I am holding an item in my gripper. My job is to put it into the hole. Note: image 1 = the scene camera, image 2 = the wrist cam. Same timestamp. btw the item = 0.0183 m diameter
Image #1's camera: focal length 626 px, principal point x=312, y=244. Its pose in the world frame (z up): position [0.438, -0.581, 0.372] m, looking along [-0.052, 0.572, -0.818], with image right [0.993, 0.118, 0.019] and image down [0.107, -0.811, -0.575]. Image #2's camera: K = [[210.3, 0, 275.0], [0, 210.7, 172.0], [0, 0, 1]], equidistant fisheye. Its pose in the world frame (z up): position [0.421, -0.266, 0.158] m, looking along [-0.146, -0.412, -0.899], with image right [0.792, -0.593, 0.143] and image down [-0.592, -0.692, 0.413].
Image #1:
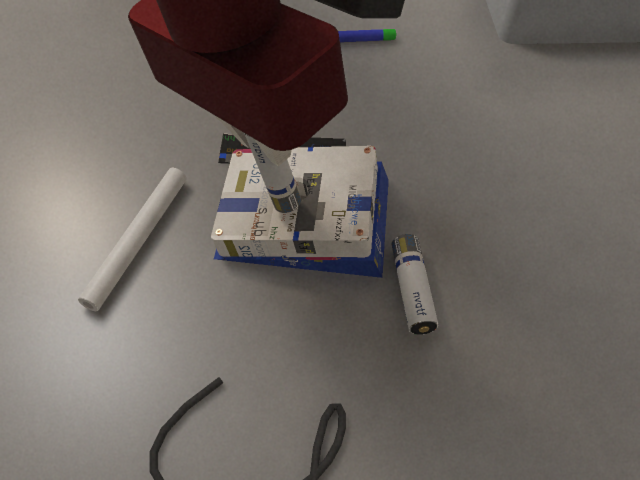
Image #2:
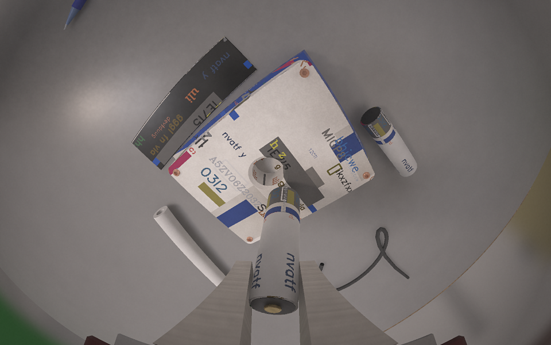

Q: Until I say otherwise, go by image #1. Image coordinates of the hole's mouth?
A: x=293, y=190
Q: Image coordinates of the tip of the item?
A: x=287, y=202
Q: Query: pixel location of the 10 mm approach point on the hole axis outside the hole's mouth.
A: x=290, y=180
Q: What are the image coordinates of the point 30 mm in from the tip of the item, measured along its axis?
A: x=275, y=169
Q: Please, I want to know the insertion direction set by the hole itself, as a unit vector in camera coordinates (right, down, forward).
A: [0.16, 0.58, 0.80]
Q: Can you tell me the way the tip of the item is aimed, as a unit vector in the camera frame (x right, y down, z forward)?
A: [0.22, 0.62, 0.75]
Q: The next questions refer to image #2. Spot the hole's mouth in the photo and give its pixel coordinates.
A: x=268, y=174
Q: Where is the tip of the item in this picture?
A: x=283, y=199
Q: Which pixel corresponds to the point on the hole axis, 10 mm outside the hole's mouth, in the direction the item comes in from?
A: x=267, y=183
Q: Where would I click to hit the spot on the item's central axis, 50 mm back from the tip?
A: x=276, y=274
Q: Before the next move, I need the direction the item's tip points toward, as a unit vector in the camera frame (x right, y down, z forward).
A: [0.09, -0.51, 0.85]
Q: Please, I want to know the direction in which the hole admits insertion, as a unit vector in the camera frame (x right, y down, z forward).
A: [0.00, -0.51, 0.86]
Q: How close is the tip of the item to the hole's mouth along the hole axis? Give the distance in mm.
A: 6.1 mm
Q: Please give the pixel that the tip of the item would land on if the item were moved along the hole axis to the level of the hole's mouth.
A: x=283, y=192
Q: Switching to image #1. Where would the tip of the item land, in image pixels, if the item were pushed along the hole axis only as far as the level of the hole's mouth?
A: x=289, y=208
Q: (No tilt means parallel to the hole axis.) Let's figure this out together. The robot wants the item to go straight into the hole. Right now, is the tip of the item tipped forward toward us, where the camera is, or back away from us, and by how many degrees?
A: Forward toward us, 4 degrees.
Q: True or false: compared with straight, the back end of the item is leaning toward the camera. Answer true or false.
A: false
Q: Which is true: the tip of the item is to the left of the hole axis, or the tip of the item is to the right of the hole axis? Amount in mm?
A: left, 6.1 mm
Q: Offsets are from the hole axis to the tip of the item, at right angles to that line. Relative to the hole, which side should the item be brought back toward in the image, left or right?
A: Right
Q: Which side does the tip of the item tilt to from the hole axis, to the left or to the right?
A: right
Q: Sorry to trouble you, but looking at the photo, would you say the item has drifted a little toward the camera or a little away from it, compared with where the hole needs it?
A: toward
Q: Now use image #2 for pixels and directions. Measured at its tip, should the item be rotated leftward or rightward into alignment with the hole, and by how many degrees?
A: Leftward, 5°
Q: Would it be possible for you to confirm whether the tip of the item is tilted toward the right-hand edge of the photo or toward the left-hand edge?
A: It is tilted toward the right-hand edge.
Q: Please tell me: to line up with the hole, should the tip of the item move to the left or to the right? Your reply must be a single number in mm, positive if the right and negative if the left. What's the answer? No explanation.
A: -8.9
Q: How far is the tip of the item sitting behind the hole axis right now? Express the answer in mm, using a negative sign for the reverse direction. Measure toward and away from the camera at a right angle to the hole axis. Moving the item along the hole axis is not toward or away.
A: 13.3
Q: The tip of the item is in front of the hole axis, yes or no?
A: no
